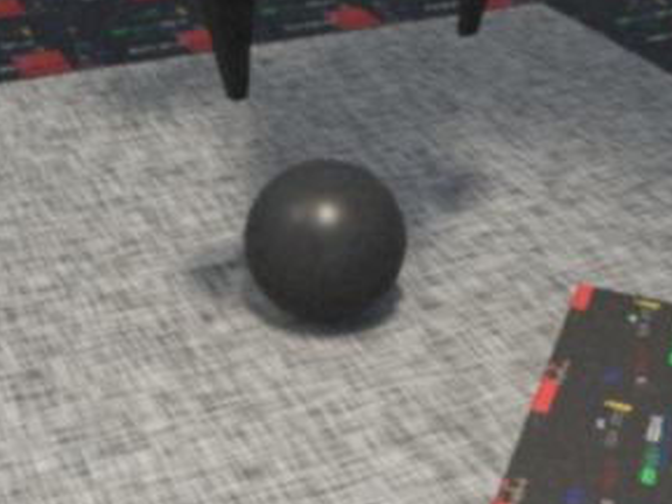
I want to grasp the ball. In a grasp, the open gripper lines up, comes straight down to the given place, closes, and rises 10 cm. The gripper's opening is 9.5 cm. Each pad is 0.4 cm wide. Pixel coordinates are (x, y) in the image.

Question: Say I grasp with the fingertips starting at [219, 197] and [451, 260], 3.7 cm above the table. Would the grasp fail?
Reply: No.
